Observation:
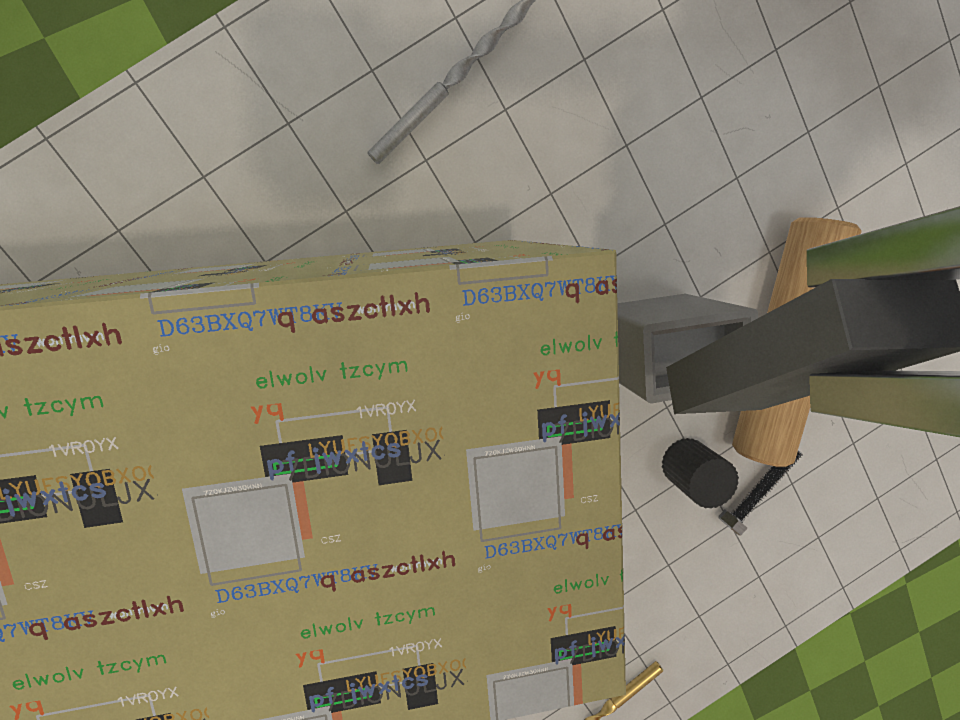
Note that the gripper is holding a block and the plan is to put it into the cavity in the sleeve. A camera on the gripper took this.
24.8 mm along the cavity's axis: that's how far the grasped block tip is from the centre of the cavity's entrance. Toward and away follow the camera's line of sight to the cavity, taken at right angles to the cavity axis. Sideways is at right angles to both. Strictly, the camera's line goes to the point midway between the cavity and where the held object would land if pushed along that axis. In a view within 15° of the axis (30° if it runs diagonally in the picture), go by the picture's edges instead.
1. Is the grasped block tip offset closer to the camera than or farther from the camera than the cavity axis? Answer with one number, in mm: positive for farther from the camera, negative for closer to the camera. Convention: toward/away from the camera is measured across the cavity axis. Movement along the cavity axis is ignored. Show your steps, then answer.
Leading end at (713, 389), cavity at (702, 356)
Gap along the axis ≈ 24.8 mm
Pushed straight in, it lands at (665, 365)
Its miss has a component of 28.5 px closer to the camera
Scale that way ≈ 3.09 px/mm
Offset = 28.5 / 3.09 = 9.2 mm
=> -9.2
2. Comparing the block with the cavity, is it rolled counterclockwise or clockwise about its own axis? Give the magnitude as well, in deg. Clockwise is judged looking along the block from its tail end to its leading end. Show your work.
Across its leading end, its midline runs from (708, 366) to (717, 412)
Matched to the cavity, that would run from (706, 366) to (720, 412)
So it's rolled about 7° clockwise
=> 7 degrees clockwise
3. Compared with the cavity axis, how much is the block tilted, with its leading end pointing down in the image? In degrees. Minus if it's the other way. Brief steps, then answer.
Leading end at (713, 389)
50 mm back along its center line: (882, 321)
If it were straight, that would be at (882, 471)
The difference has a component of 139.3 px up in the image
At about 6.24 px/mm, that's 139.3 / 6.24 = 22.3 mm
Its tail end leans asin(22.3 / 50) = 26° that way, so its leading end points down in the image
=> 26
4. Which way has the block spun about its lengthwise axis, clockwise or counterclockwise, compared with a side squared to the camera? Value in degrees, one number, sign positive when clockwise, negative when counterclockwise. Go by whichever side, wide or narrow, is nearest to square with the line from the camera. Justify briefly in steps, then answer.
Across its leading end, its midline runs from (708, 366) to (717, 412)
Square to the camera, that would run from (702, 367) to (723, 411)
So it's rolled about 17° clockwise
=> 17
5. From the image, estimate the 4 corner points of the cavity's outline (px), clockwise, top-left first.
(656, 336), (746, 322), (746, 375), (658, 389)
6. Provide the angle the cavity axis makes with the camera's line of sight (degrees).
33
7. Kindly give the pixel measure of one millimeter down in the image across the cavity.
3.5
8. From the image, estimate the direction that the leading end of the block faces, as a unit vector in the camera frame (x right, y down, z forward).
[-0.17, 0.27, 0.95]
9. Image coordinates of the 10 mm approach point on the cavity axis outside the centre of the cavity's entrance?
(721, 364)
